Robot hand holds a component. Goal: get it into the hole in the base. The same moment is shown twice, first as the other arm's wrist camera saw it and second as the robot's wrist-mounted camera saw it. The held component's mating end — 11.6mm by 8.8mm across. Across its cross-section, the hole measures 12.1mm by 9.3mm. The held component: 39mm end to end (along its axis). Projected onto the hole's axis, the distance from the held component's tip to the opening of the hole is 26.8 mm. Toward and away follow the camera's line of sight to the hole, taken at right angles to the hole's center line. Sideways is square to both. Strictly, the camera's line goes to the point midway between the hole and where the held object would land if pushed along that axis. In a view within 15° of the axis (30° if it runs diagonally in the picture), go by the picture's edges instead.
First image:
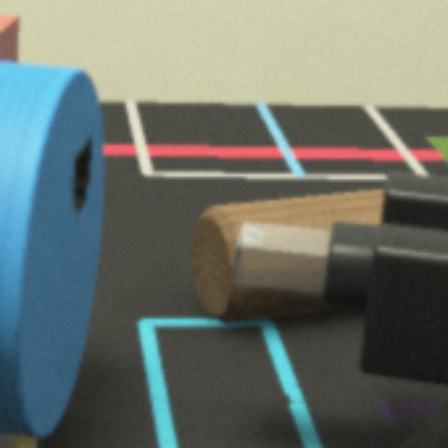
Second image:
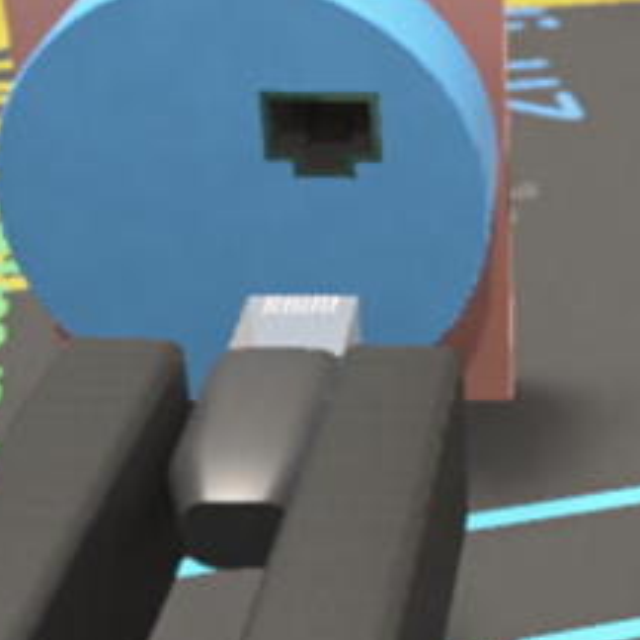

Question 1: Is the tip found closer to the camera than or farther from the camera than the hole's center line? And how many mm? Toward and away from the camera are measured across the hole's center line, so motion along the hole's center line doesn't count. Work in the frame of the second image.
10.6 mm farther
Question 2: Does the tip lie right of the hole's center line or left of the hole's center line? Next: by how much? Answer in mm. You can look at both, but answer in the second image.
5.6 mm right
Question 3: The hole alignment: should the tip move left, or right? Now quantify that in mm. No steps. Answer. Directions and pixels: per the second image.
5.6 mm left
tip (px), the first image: (238, 251)
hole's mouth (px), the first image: (82, 171)
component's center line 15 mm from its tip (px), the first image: (328, 261)
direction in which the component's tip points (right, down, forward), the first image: [-0.98, -0.11, 0.17]
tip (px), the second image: (306, 321)
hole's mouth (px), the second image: (321, 127)
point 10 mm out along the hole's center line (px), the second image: (308, 160)
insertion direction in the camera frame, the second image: [-0.07, -0.46, 0.89]
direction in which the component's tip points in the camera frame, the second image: [-0.07, -0.46, 0.89]
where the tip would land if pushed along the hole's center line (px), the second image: (339, 215)
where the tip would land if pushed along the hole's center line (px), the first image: (82, 234)
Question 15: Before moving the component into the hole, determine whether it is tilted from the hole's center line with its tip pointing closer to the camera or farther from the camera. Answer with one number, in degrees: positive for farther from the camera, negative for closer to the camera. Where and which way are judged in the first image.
0
